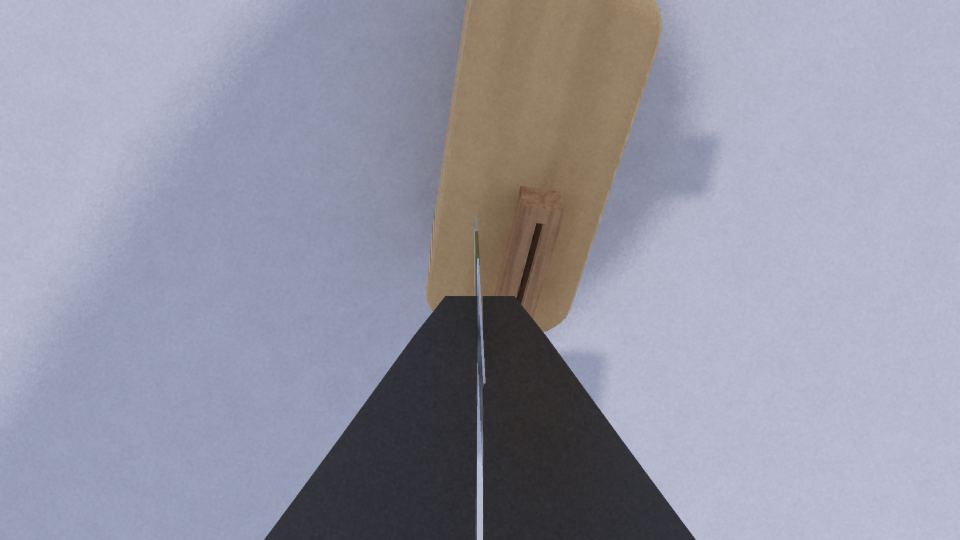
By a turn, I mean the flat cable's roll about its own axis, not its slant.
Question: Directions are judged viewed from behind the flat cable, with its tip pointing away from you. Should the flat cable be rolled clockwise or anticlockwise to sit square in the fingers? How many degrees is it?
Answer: 0°
